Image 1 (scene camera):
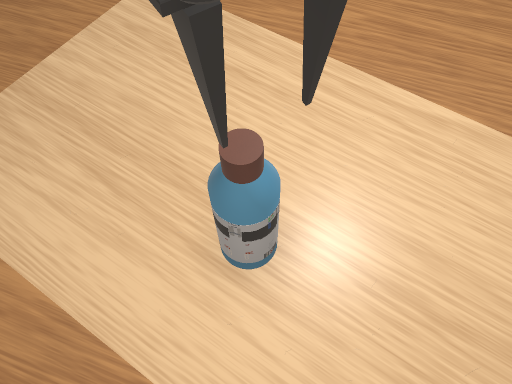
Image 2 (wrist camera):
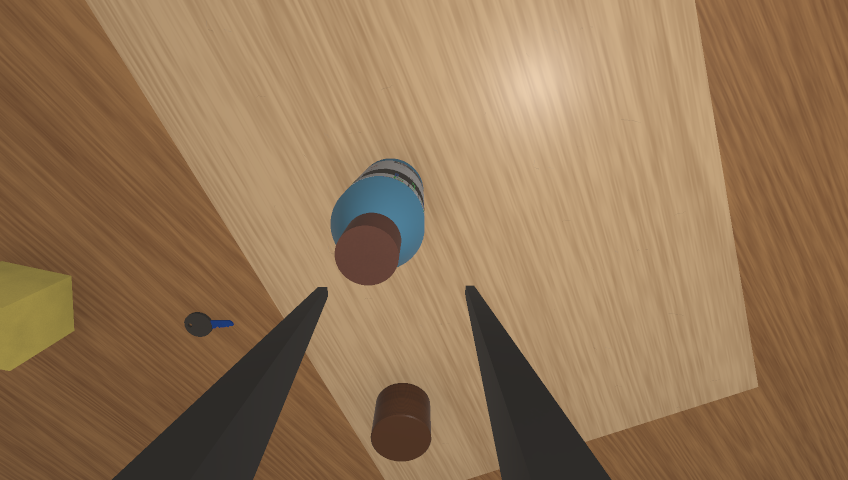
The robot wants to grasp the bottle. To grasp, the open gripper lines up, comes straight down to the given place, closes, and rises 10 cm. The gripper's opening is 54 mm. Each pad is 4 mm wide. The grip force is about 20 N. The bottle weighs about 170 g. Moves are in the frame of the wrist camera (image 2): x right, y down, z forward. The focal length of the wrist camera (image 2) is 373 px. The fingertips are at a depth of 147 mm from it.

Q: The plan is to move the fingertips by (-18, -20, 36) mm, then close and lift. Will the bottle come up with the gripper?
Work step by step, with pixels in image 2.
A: Open fingertips: (310, 240) and (420, 239)
Their height above the table: 123 mm
Way in: clear.
The fingers overlap it by 22 mm from their tips.
Width at the pads: 28 mm
Once gripped, the pads press on it head-on.
Weight: about 170 g
Center of mass: (384, 209), 0 mm horizontally from the middle of where it's gripped
The pads can hold that.
Answer: Yes

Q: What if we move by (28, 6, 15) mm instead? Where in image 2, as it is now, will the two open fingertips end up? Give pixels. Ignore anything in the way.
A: (402, 299) and (526, 298)

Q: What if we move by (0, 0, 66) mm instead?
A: (357, 275) and (452, 274)

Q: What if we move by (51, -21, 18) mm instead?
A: (453, 236) and (575, 235)

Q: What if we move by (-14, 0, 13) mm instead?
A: (302, 286) and (428, 285)
